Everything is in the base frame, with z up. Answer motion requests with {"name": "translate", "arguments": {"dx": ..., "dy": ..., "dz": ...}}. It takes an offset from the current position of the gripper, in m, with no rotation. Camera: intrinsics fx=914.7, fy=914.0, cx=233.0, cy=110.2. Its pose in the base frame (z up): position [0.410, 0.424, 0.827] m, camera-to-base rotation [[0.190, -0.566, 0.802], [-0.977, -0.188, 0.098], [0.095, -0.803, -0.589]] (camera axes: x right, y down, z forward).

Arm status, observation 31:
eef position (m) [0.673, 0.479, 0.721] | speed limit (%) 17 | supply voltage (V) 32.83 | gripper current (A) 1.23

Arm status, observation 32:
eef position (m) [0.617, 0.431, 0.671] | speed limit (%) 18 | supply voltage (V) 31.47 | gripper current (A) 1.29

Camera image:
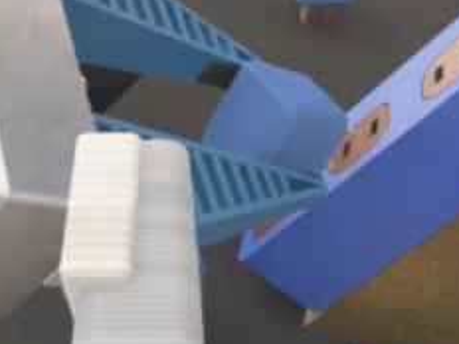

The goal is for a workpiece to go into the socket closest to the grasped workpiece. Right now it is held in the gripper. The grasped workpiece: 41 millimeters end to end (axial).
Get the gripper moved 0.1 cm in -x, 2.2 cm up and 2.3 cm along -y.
{"name": "translate", "arguments": {"dx": -0.001, "dy": -0.023, "dz": 0.022}}

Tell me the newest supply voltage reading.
31.47 V
